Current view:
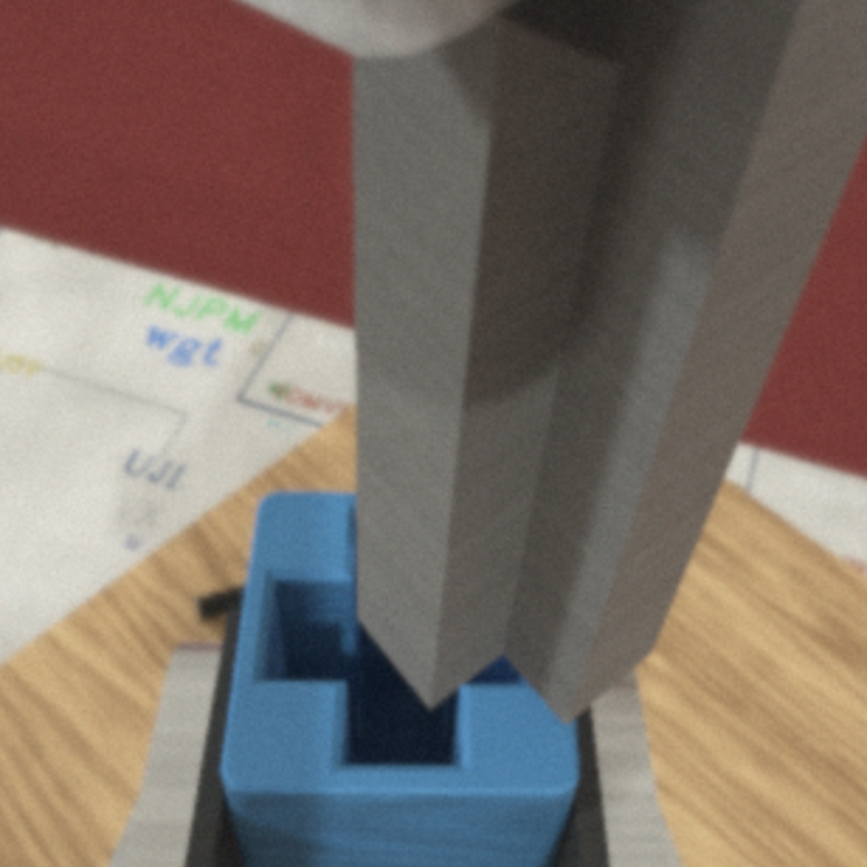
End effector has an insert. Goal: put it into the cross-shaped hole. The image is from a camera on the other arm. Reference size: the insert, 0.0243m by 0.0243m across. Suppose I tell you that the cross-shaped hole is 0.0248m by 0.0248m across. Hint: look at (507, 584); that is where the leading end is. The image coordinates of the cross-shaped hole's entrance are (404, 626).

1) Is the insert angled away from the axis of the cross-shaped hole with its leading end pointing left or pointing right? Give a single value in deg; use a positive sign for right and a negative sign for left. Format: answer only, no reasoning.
-1.1
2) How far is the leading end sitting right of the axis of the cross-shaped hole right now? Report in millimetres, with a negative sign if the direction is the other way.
+8.7
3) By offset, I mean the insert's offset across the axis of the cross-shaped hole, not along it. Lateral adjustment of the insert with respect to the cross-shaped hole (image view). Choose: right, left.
Left
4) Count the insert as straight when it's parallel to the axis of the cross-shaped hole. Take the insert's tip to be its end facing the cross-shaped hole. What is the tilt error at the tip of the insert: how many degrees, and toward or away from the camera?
3.0° away from the camera
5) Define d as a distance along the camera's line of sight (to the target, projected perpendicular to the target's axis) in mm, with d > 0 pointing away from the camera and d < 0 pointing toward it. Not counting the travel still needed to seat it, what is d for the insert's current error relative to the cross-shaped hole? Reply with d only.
-0.9
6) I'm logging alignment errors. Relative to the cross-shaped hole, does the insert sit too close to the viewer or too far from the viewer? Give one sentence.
It sits too close to the viewer.
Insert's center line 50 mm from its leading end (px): (594, 123)
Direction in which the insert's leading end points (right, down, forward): [-0.06, 0.68, 0.73]
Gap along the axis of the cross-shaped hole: 9.9 mm
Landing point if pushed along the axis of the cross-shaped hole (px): (499, 643)
